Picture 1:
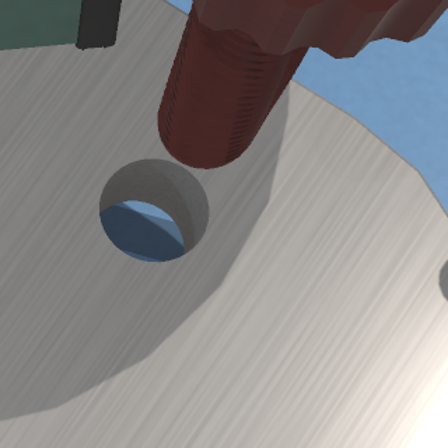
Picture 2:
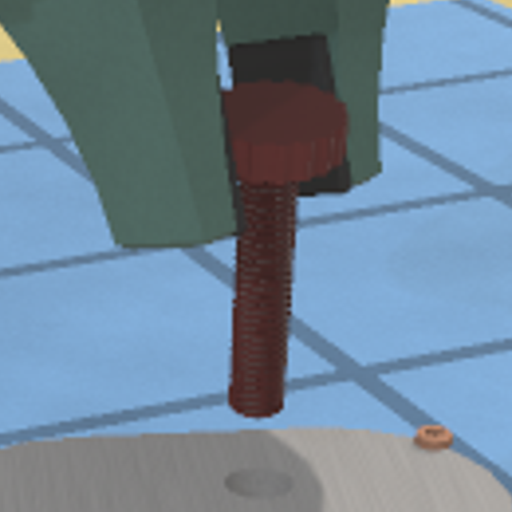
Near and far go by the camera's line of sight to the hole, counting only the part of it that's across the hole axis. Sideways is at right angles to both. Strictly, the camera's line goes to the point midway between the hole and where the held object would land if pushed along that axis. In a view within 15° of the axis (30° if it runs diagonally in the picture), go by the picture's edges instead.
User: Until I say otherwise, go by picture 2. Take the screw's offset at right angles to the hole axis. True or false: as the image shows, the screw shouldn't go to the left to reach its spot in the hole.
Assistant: True
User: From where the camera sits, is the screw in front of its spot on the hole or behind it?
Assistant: behind
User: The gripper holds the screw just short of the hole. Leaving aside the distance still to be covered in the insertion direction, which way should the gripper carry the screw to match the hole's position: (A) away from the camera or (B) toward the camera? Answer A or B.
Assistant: B
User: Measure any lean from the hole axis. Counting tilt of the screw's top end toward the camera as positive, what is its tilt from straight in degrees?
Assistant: 8°
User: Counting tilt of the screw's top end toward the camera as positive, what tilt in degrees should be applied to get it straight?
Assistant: -8°
